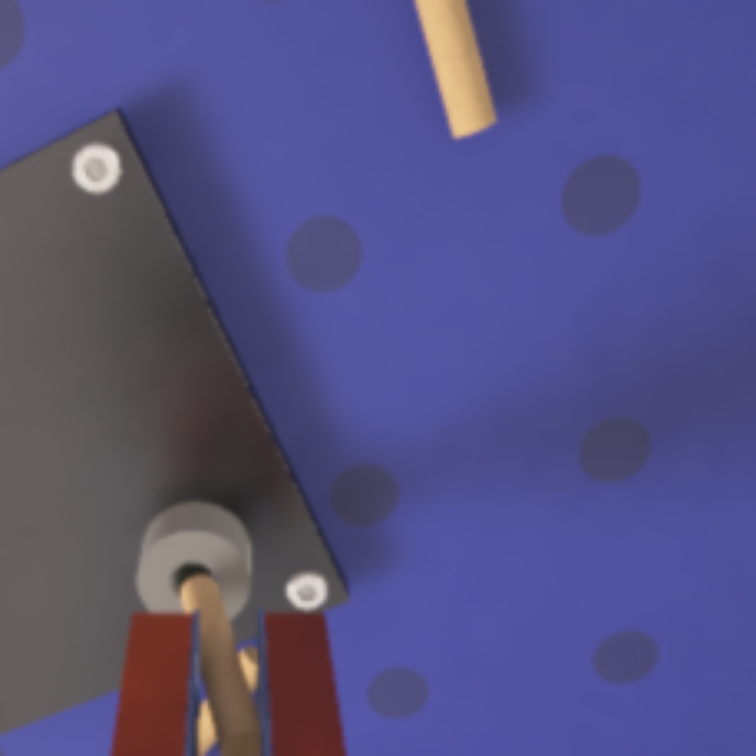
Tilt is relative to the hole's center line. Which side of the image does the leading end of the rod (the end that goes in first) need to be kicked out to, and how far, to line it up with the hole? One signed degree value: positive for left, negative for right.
-10°
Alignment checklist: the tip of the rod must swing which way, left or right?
right
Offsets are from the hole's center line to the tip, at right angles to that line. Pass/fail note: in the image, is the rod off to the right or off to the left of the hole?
Off to the right
